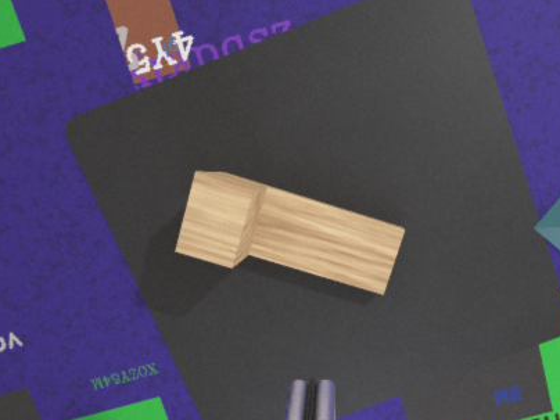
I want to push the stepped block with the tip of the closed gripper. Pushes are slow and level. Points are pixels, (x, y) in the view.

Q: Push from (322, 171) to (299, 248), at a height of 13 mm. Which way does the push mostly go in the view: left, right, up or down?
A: down

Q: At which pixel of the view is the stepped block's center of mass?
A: (272, 227)

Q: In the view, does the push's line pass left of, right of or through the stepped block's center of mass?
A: Right of it

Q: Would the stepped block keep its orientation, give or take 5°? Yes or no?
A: No
